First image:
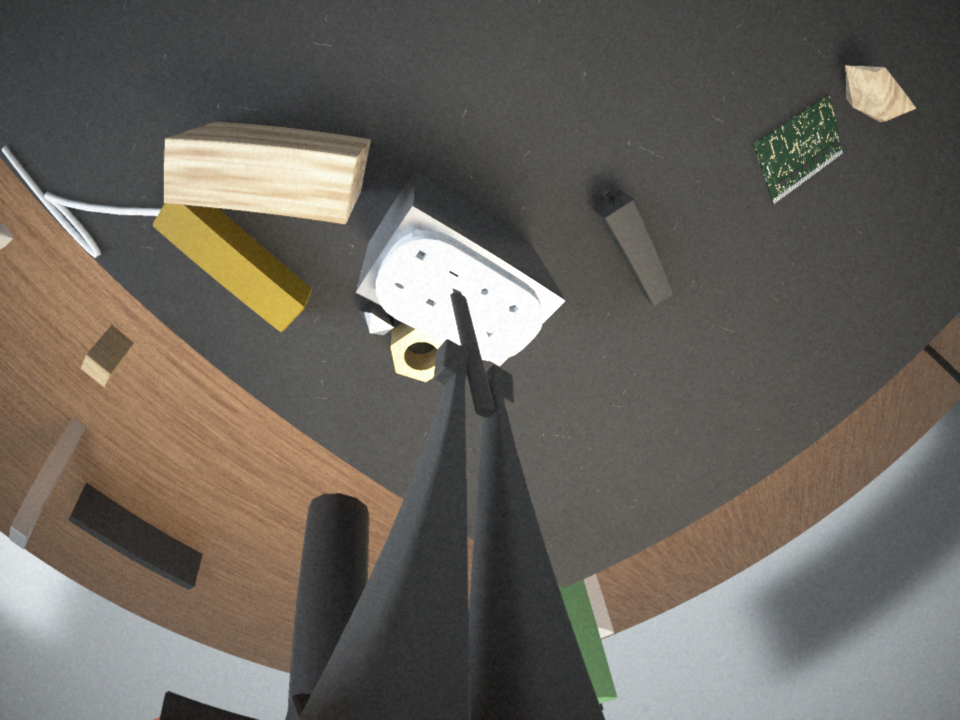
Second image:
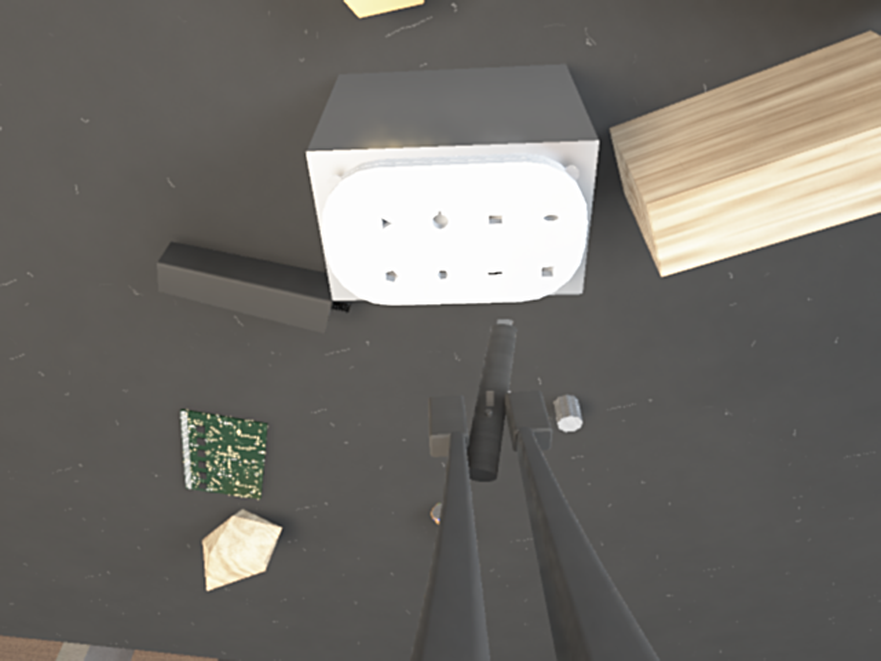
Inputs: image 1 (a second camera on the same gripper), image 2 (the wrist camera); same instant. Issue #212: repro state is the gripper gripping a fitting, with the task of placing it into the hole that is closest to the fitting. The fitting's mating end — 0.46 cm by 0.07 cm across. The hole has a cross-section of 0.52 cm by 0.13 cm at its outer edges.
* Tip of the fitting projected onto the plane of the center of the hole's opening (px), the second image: [500, 285]
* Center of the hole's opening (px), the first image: [453, 274]
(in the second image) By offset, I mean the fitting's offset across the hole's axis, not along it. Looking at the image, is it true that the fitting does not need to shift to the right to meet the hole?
Yes
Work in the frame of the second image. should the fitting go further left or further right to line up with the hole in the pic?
further left
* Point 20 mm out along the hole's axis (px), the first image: [454, 299]
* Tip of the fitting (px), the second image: [505, 320]
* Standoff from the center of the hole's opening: 21.0 mm
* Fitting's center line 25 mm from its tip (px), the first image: [466, 332]
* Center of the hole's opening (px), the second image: [495, 273]
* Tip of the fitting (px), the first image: [456, 290]
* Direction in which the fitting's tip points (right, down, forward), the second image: [0.18, -0.57, 0.80]
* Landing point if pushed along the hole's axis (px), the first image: [456, 264]
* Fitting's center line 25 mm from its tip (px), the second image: [496, 371]
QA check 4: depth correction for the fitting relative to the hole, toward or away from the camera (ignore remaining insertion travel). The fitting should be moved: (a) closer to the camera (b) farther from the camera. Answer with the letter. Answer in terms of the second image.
a
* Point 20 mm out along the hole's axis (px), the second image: [498, 305]
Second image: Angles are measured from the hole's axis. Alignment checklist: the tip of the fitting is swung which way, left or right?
right
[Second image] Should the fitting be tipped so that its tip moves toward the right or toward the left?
Its tip should move toward the left.
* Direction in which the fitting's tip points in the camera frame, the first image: [-0.18, -0.73, 0.66]
